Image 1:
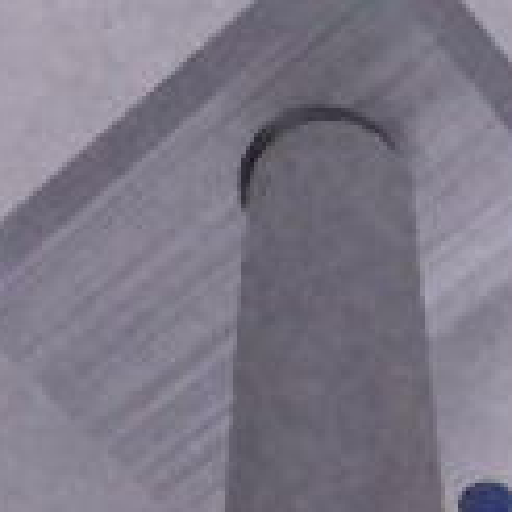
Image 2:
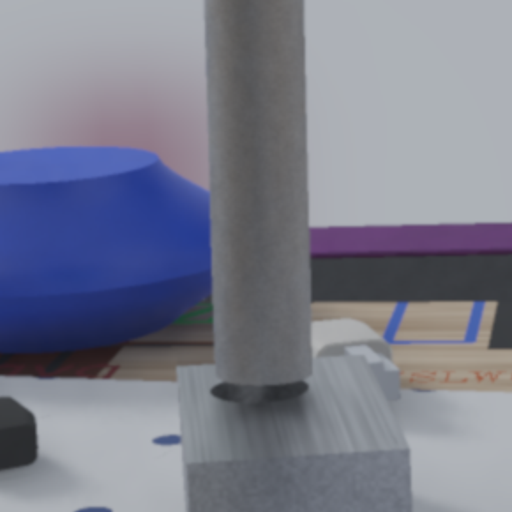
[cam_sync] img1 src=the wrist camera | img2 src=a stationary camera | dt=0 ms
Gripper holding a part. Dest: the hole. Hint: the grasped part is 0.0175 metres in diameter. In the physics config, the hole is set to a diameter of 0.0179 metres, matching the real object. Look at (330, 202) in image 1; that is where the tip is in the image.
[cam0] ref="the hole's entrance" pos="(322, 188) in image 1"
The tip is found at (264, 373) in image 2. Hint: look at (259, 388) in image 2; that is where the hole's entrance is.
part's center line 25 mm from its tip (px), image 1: (331, 304)
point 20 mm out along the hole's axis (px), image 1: (314, 266)
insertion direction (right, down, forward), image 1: [0.00, -0.60, 0.80]
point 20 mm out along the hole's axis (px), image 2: (254, 280)
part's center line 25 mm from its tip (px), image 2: (260, 236)
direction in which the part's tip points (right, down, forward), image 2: [0.03, 0.99, 0.16]
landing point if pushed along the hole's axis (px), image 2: (264, 388)
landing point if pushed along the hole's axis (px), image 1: (331, 192)
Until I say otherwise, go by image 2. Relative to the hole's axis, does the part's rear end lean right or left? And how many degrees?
1.3° right
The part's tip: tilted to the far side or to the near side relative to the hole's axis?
near side
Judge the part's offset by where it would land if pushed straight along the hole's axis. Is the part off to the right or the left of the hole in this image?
The right
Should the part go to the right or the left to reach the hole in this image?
The left
